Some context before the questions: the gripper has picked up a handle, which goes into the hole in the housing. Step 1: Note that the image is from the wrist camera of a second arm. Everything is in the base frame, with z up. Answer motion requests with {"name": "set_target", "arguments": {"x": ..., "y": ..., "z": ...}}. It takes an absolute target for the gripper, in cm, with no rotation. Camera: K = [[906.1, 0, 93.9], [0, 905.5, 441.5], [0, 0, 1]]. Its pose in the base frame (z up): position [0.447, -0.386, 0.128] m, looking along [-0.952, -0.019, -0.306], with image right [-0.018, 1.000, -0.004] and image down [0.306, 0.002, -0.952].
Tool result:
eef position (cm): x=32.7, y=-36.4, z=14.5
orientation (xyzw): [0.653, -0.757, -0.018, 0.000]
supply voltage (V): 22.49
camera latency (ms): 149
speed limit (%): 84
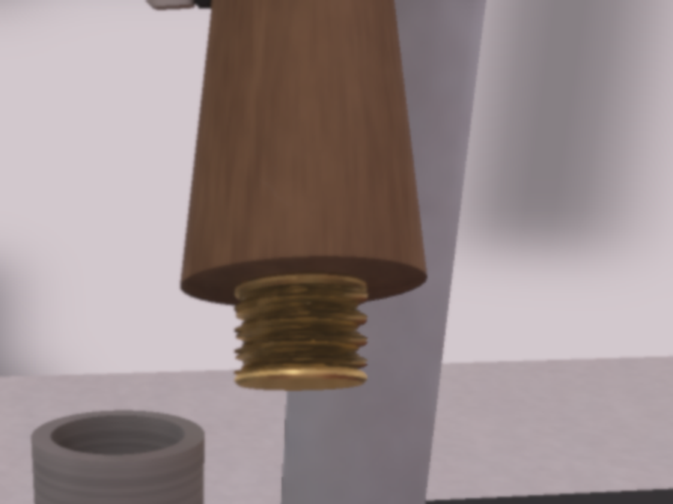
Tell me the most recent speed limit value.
84%
